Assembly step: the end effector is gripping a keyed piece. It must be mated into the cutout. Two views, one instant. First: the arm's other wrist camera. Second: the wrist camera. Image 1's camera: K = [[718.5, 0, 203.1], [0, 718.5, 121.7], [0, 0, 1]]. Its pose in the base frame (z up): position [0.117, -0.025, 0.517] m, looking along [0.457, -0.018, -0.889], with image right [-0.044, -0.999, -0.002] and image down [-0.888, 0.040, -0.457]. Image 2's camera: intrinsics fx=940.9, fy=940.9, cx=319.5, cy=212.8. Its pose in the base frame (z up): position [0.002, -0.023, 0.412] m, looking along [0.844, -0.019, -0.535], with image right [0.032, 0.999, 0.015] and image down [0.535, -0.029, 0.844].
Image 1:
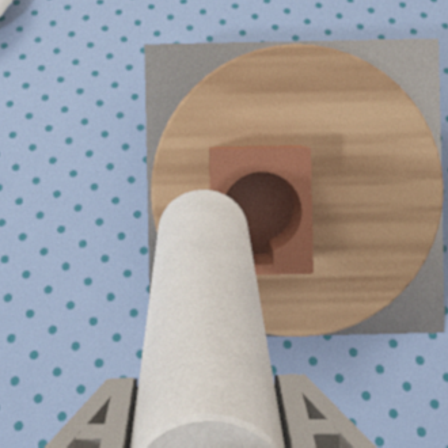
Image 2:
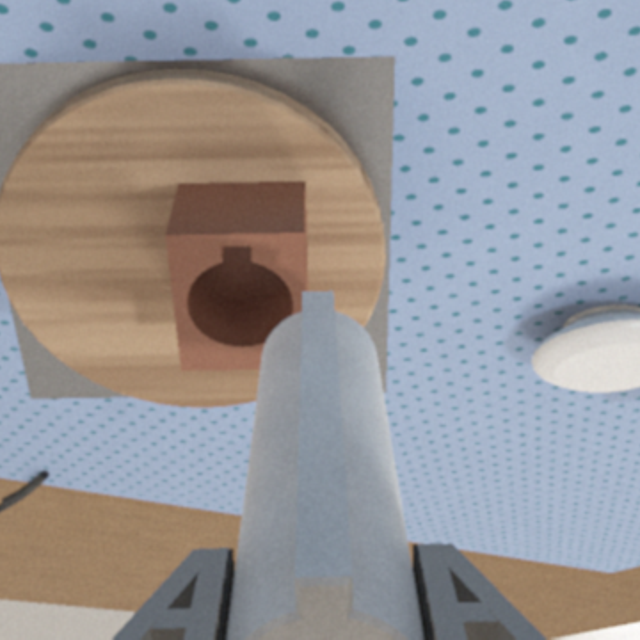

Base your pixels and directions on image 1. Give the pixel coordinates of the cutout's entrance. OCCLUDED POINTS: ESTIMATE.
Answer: [261, 211]

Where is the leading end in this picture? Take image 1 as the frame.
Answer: [203, 230]

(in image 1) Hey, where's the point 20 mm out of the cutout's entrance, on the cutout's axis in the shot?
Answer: [268, 221]

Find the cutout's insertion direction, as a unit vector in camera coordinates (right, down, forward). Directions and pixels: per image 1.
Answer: [-0.01, 0.00, 1.00]

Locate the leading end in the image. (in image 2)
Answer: [319, 362]

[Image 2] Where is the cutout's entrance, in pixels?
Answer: [240, 305]

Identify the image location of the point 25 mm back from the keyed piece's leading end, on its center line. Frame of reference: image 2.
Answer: [320, 421]

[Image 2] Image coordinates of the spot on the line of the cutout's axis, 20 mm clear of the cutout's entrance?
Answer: [233, 362]

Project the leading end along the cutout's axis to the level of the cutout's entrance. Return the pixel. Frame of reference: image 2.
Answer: [318, 296]

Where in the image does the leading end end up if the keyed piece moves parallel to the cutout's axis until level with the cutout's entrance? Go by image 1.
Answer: [202, 219]

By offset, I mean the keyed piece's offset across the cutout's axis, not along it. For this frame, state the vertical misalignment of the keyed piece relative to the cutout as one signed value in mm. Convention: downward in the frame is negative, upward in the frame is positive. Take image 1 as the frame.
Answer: -2.2 mm

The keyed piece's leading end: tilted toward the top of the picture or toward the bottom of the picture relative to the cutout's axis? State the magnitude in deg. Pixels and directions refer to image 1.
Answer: 15.3 degrees up

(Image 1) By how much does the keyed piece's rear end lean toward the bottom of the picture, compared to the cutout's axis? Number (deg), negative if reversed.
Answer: 15.3

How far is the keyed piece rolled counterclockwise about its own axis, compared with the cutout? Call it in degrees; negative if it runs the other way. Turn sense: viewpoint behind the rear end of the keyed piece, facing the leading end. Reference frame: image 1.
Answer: 0.0

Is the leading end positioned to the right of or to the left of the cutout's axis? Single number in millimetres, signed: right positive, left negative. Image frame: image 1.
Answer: -17.5

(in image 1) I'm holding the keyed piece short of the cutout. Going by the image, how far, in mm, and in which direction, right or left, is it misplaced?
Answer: 17.5 mm, left
